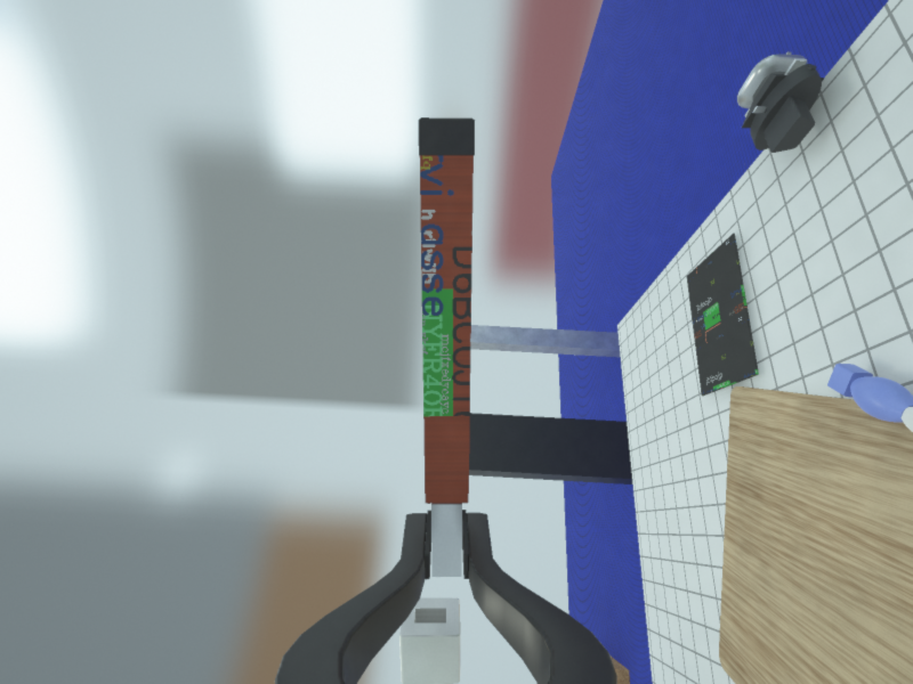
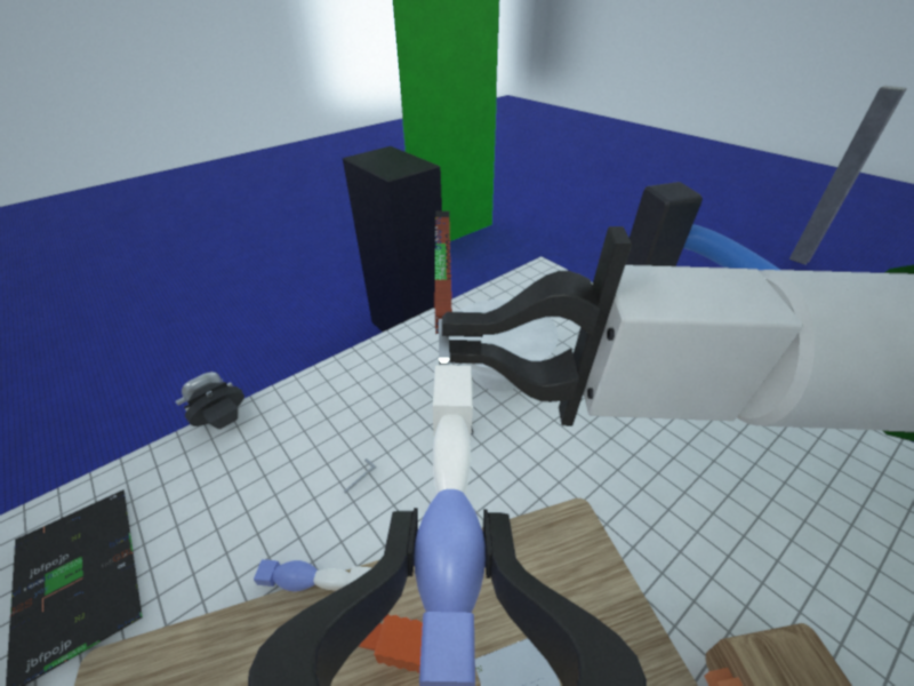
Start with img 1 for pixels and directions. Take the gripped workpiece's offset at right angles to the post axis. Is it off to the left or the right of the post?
left

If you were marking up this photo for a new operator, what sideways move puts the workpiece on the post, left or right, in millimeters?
Right, 4.9 mm

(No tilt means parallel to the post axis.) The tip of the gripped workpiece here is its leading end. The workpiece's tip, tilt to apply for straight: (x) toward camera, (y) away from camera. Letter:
y

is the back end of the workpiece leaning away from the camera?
yes

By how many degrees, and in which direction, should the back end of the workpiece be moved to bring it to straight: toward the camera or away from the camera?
2°, toward the camera

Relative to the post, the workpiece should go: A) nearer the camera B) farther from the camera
B

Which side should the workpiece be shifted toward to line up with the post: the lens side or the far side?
the far side

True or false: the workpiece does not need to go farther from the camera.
False
